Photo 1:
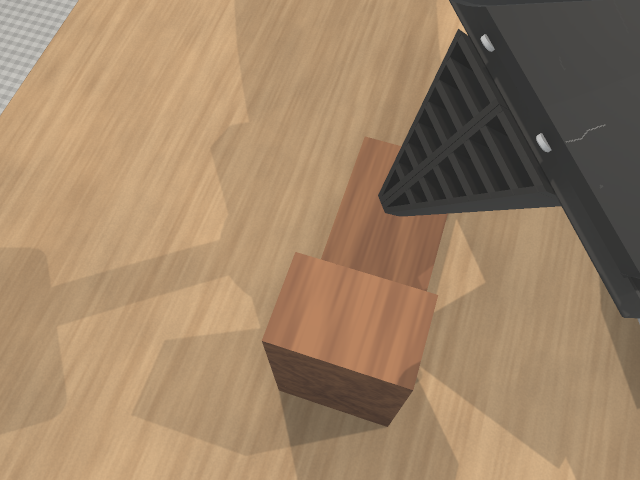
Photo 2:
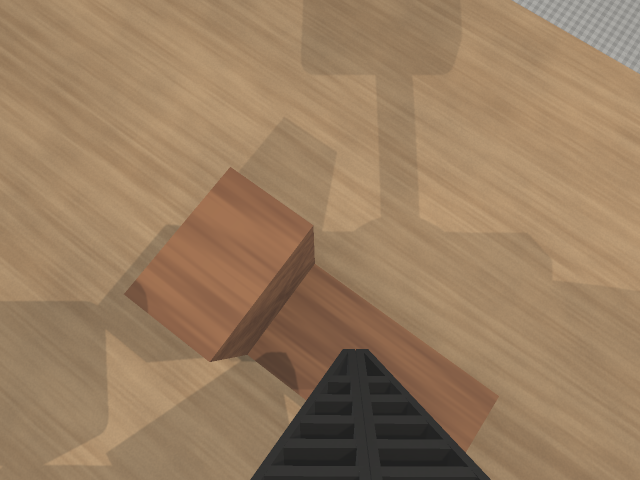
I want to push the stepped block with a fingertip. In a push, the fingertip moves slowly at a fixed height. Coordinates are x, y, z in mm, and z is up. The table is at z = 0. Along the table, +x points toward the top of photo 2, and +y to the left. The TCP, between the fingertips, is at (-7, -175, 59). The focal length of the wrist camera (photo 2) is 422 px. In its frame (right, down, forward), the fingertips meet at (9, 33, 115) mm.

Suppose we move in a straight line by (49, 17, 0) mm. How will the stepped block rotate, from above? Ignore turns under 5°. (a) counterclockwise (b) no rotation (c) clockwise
a
